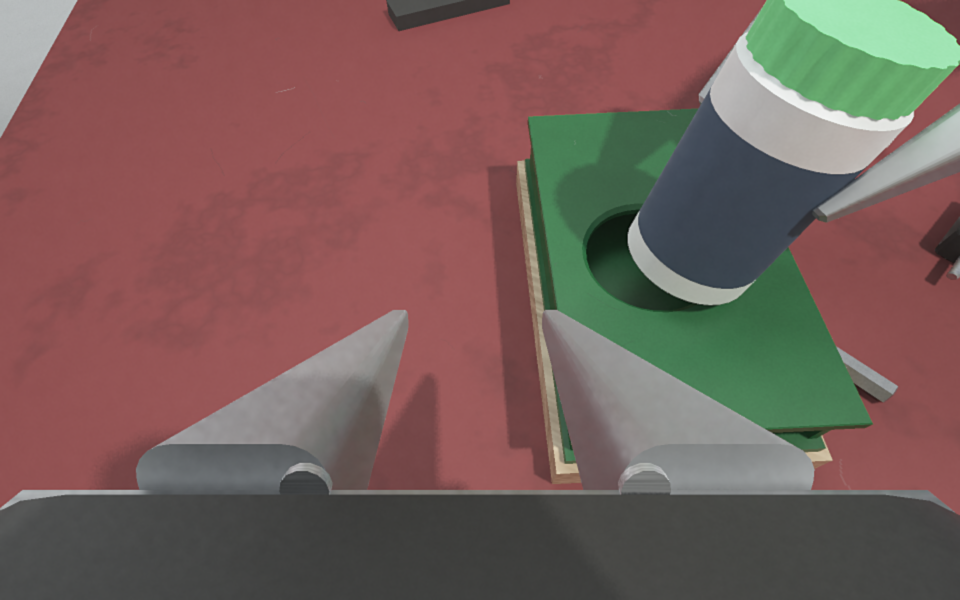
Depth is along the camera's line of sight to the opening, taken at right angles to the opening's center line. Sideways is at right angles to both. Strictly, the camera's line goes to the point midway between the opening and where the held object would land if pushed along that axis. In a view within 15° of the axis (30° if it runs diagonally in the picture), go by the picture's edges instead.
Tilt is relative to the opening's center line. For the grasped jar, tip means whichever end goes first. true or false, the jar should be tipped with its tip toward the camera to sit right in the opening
false
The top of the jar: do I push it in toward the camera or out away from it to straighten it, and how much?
In toward the camera, 8 degrees
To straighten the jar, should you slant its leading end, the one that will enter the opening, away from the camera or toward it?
away
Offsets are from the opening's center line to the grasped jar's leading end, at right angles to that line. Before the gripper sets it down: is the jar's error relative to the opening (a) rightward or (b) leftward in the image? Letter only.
a
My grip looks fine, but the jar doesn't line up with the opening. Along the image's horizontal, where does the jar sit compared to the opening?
To the right of it.
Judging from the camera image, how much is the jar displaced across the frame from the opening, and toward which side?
11 mm toward the right
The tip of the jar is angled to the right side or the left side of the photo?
It is angled to the left side.
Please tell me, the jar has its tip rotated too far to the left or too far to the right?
Too far to the left.
